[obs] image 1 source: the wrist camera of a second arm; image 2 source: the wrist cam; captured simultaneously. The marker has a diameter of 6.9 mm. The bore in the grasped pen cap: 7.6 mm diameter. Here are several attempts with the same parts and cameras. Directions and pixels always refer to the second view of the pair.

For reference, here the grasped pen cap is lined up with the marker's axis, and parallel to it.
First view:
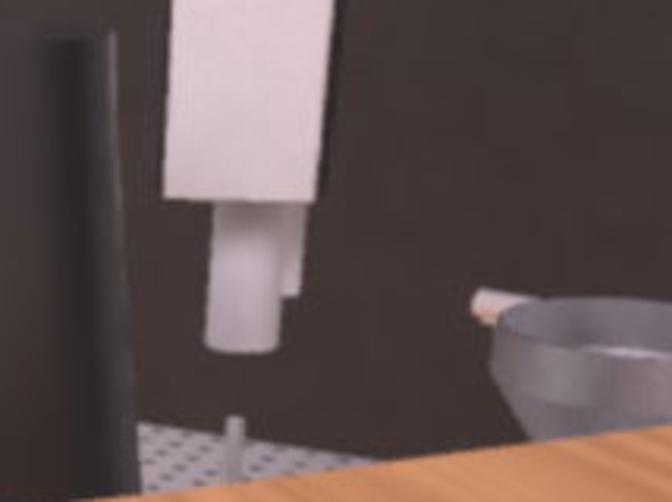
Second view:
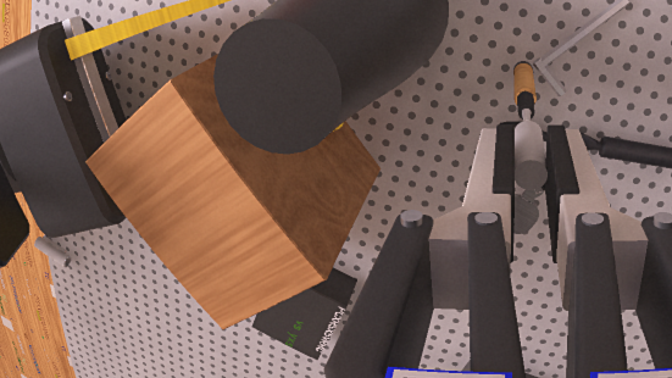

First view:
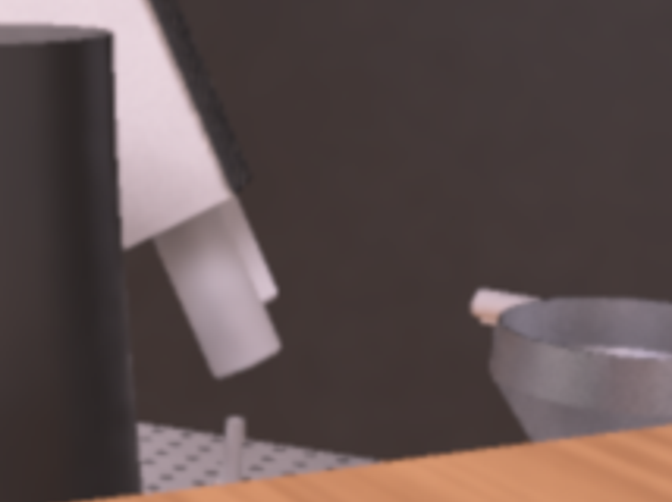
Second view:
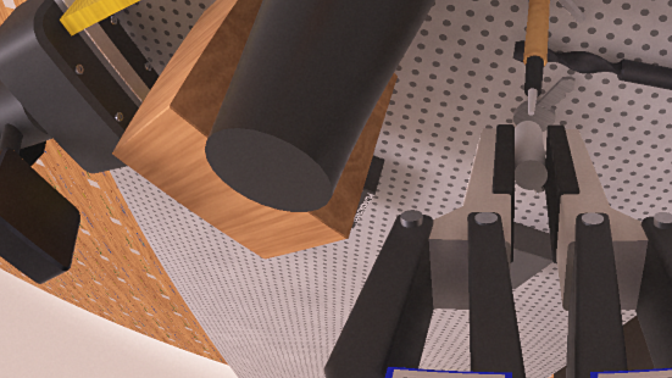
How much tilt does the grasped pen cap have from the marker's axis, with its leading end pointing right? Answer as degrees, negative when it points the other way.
-3
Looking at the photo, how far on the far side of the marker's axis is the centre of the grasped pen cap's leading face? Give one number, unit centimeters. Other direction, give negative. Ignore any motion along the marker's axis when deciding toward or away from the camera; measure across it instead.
0.11
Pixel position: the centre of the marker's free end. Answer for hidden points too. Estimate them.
(531, 113)

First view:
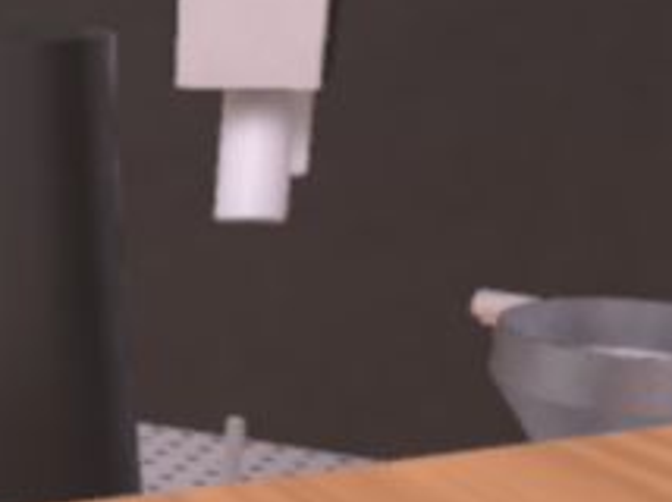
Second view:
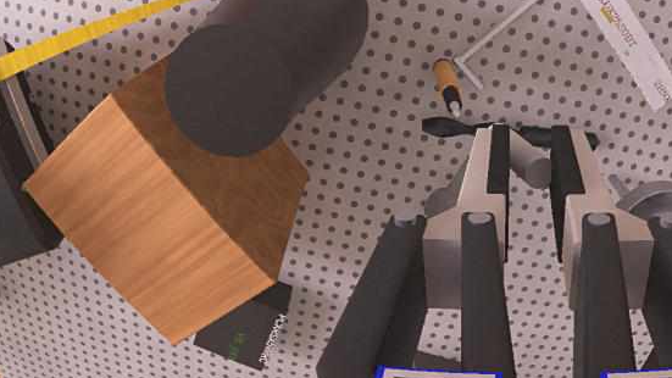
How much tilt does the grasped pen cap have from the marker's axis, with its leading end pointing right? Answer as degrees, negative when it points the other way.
-13
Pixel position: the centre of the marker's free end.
(457, 114)

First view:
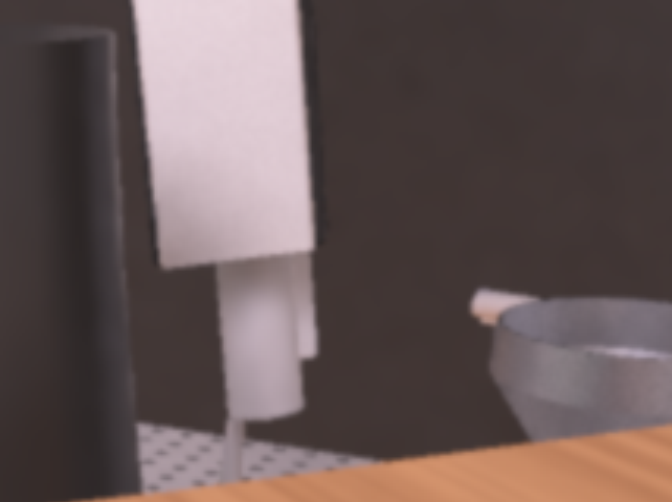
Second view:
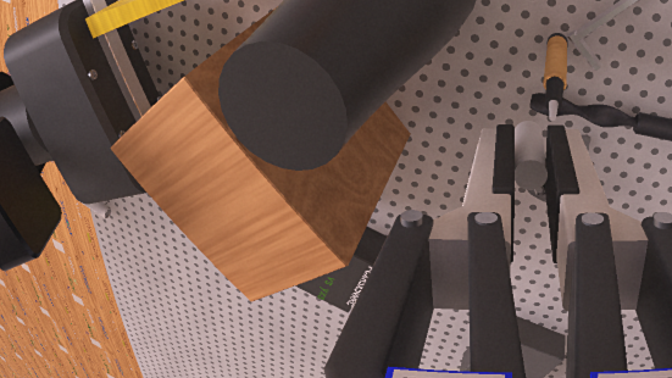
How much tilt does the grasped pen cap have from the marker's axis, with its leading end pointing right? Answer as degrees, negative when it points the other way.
-5
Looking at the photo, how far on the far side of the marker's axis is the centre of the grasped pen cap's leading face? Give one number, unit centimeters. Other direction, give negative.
0.47
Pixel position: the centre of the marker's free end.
(552, 118)

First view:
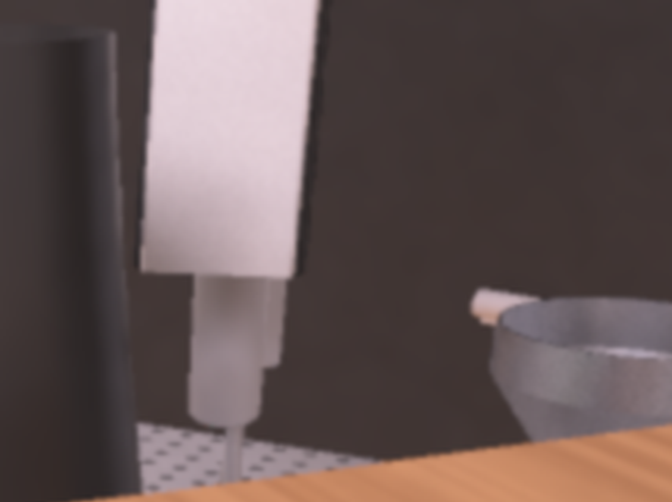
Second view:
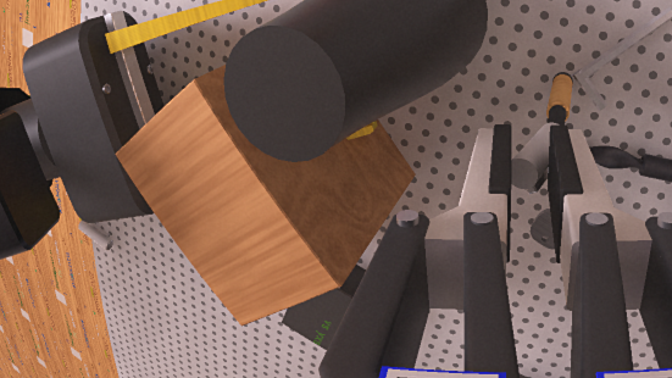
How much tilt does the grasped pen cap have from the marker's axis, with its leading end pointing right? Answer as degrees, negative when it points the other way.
13
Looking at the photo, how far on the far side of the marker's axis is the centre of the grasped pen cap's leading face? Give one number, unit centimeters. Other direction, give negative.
-0.16
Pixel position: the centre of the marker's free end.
(553, 139)

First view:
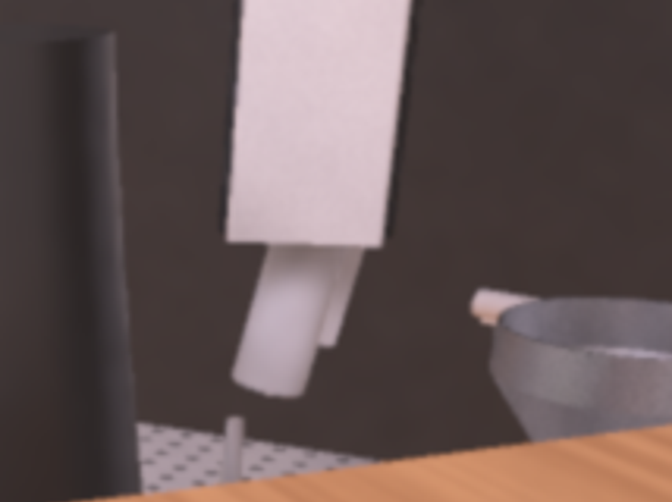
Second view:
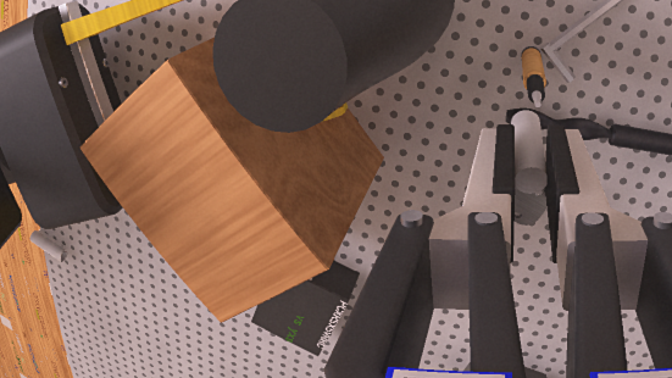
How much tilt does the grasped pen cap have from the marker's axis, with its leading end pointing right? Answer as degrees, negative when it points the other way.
-1
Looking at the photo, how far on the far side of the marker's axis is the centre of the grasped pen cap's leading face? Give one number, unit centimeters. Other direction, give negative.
0.35
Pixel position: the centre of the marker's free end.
(537, 104)
